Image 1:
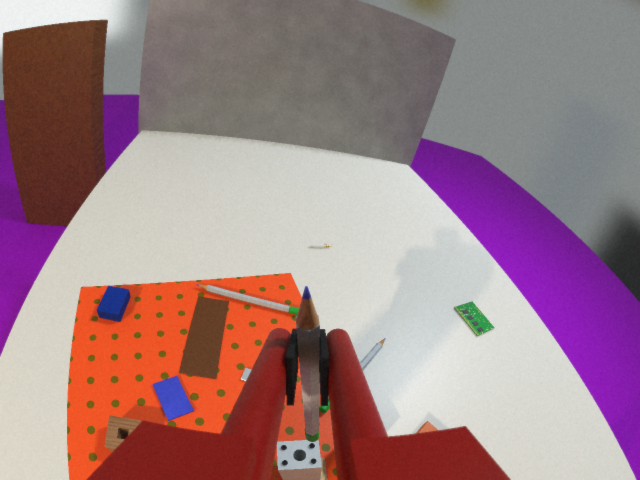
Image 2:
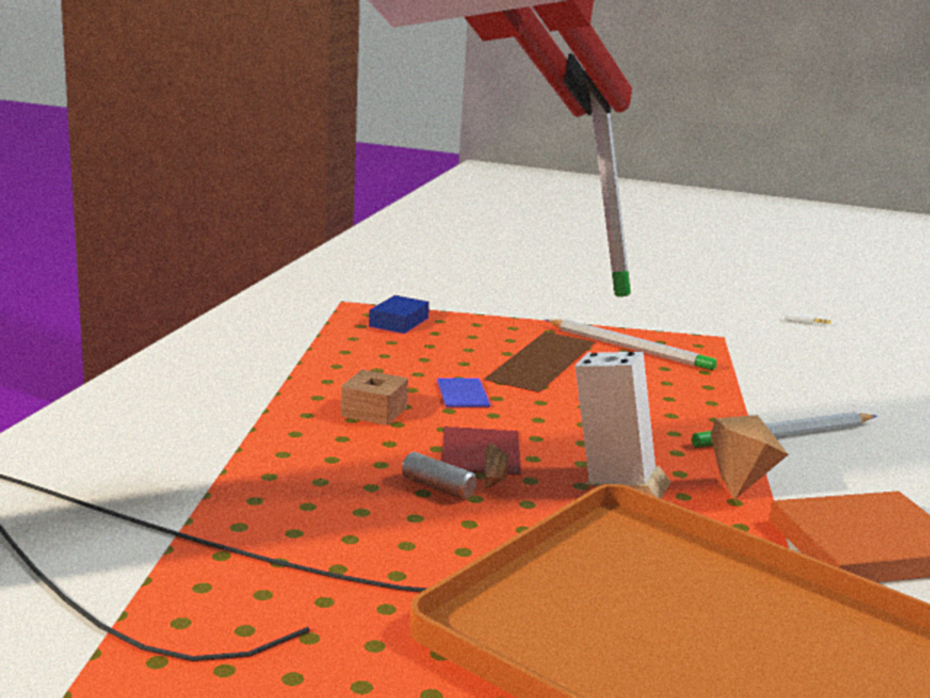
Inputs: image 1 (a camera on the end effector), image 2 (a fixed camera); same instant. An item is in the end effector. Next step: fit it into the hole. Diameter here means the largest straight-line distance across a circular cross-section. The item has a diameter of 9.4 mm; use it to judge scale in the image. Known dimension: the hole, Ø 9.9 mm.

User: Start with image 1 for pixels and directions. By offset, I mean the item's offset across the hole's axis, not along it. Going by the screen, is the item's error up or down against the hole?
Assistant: The error is up on the screen.
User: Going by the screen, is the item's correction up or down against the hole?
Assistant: The correction is down on the screen.
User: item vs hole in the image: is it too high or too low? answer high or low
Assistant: high
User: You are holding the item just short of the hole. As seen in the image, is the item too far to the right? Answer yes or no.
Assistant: Yes
